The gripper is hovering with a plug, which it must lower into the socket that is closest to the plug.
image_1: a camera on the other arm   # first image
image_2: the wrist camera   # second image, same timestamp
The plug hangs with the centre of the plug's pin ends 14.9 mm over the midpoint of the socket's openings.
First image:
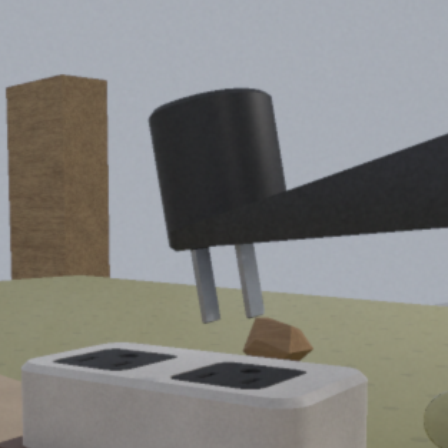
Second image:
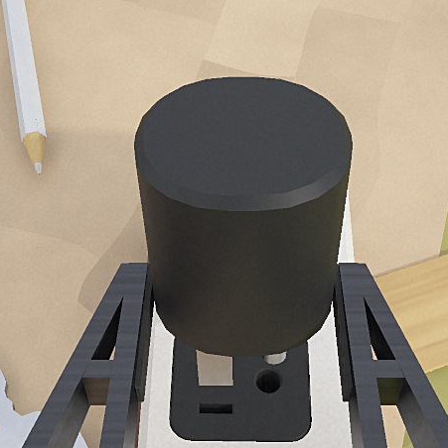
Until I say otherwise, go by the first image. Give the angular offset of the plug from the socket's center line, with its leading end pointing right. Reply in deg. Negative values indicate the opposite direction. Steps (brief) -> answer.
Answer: Leading end at (244,316)
50 mm back along its center line: (211,118)
If it were straight, that would be at (244,113)
The difference has a component of 33.4 px left
At about 4.09 px/mm, that's 33.4 / 4.09 = 8.2 mm
Its rear end leans asin(8.2 / 50) = 9° that way, so its leading end points right
Answer: 9
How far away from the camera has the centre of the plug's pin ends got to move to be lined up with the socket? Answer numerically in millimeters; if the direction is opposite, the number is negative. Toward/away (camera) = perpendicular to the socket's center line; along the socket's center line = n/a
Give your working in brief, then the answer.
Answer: The first image: leading end at (244,316), socket at (238,374)
The second image: leading end at (243,355), socket at (240,380)
Let g be the gap along the axis, d the offset away from the first image's camera, and s the offset to the right in the first image
s ≈ 1.3 mm
In the first image it looks 14.5 mm out along the axis: 0.98 g + 0.2 d = 14.5
In the second image it looks 0.1 mm across the axis (right is positive): 0.82 d + 0.57 s = 0.1
Solving: g = 15.0 mm, d = -0.8 mm
Answer: 0.8
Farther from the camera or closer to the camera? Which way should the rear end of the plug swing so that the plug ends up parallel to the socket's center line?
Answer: Closer
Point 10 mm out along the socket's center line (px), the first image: (238,335)
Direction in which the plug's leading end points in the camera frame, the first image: [0.16, 0.99, 0.04]
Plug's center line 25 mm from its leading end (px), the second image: (243,268)
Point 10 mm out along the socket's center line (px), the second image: (242,359)
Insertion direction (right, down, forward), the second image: [-0.03, 0.52, 0.85]
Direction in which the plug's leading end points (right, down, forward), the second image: [0.00, 0.66, 0.75]
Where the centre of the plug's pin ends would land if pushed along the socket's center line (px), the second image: (240,386)
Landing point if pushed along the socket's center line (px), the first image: (243,375)
